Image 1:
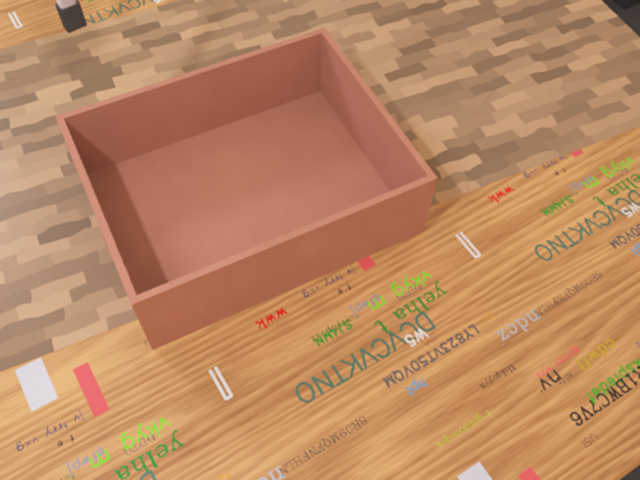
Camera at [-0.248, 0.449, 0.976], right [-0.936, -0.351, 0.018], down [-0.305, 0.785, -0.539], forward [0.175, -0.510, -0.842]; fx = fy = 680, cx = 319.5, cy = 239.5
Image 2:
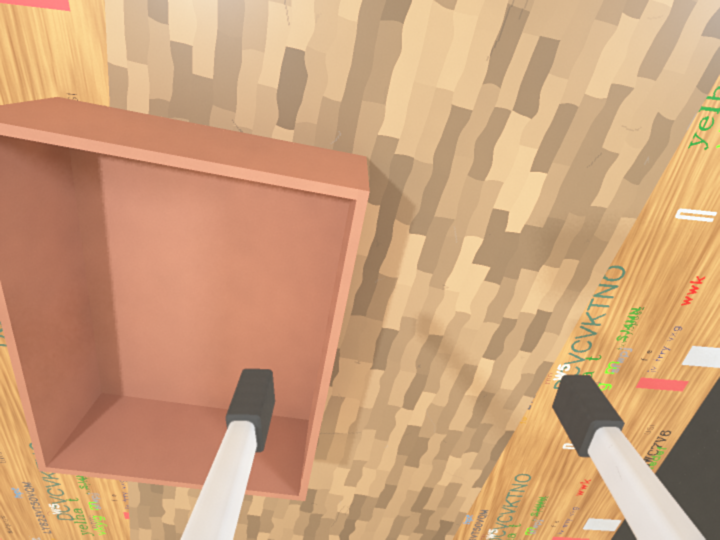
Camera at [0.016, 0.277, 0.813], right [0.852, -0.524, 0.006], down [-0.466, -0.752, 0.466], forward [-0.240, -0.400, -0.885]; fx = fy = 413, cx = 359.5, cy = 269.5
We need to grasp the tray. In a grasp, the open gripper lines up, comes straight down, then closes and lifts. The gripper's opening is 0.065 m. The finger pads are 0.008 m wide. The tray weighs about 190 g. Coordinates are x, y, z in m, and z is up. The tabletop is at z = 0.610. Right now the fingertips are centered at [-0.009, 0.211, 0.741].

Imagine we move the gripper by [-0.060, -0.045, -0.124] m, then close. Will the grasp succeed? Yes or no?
Yes
